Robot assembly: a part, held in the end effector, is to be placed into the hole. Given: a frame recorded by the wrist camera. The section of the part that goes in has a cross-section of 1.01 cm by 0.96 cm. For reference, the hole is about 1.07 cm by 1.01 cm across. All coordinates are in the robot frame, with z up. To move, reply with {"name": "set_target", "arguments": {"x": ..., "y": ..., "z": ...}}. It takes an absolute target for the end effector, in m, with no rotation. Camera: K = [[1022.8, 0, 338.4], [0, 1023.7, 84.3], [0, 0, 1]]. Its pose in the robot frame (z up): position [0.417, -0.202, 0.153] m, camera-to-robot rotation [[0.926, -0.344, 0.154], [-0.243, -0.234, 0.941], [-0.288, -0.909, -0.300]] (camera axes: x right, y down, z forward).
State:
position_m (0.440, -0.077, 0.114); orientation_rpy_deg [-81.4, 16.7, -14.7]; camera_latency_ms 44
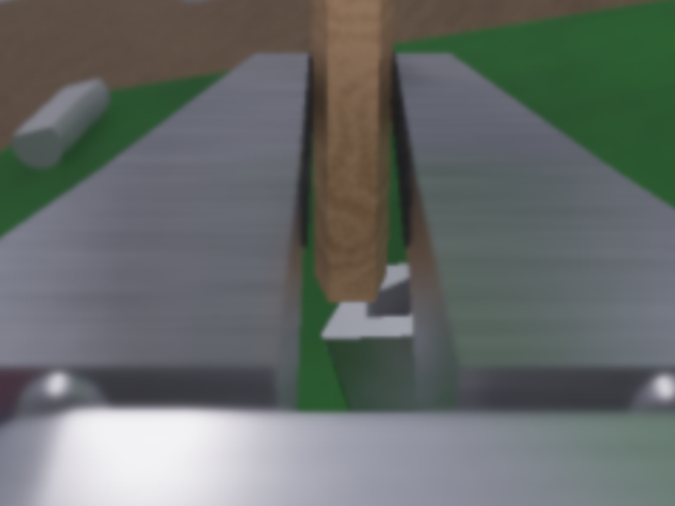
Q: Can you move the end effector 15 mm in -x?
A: {"name": "set_target", "arguments": {"x": 0.425, "y": -0.077, "z": 0.114}}
